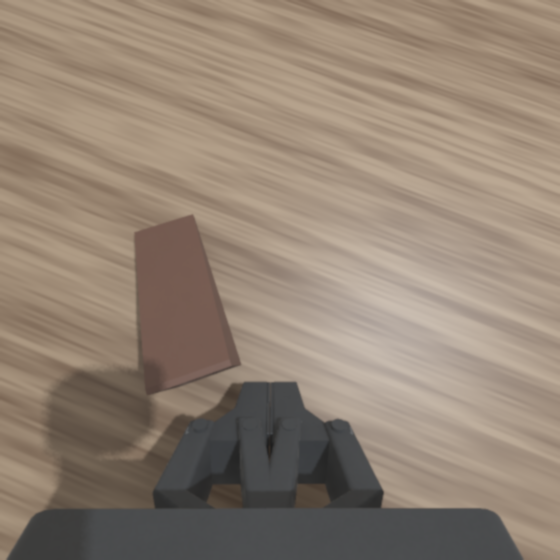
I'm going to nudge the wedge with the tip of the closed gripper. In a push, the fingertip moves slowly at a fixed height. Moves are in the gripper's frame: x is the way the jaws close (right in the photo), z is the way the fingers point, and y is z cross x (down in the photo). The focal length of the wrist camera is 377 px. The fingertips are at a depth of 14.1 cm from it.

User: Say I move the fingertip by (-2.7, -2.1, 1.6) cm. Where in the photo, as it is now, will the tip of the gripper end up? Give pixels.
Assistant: (200, 329)

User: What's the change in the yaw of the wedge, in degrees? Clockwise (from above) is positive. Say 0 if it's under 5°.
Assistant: 0
